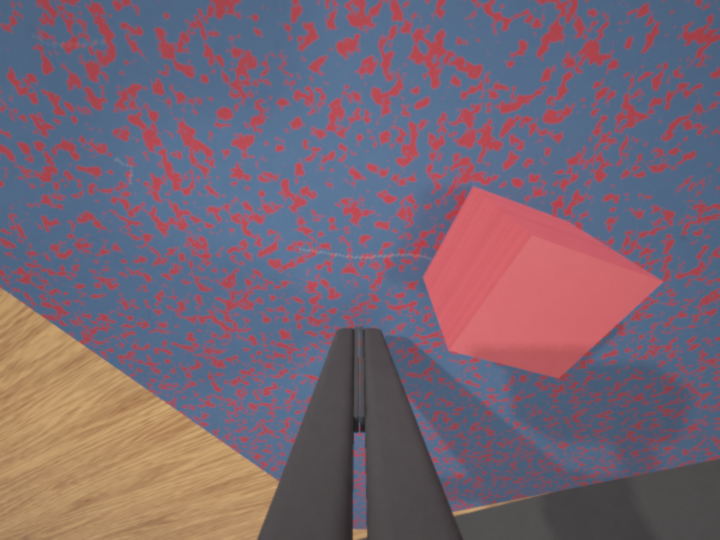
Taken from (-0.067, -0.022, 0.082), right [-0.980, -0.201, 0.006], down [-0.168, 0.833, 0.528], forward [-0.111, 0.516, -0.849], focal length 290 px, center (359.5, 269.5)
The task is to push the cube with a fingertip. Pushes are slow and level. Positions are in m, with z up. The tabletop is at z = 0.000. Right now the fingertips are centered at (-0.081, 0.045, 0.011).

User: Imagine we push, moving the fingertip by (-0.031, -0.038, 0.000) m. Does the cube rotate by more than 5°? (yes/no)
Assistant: yes
